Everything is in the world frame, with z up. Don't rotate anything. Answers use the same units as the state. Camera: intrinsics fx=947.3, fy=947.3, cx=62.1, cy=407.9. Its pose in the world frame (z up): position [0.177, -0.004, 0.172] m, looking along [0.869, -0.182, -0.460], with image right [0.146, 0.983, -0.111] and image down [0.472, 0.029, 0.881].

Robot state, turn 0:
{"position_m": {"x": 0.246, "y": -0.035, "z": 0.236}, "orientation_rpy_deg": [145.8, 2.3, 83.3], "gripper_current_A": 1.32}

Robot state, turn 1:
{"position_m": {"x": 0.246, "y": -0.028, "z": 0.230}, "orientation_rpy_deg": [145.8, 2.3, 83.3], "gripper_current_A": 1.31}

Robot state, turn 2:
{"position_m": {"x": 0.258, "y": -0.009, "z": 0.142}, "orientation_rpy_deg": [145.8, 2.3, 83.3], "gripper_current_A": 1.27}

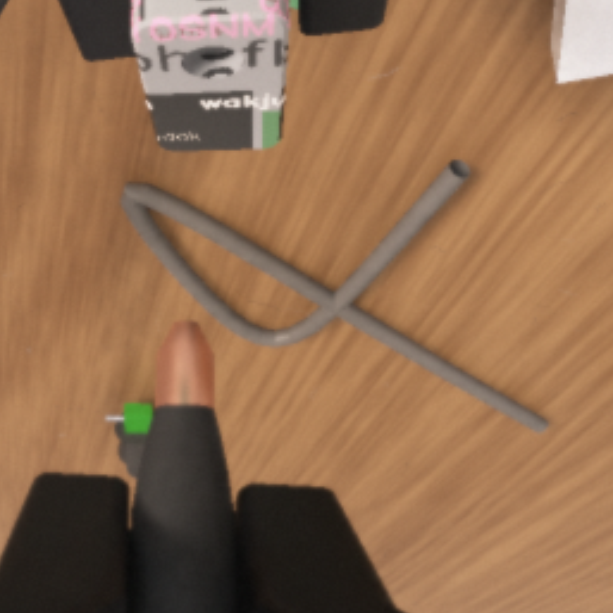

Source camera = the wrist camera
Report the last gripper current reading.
1.27 A
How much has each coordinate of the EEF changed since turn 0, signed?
{"x": 0.012, "y": 0.026, "z": -0.094}
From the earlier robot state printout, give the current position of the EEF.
{"x": 0.258, "y": -0.009, "z": 0.142}
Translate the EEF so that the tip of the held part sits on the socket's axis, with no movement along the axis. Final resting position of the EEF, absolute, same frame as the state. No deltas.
{"x": 0.259, "y": -0.008, "z": 0.142}
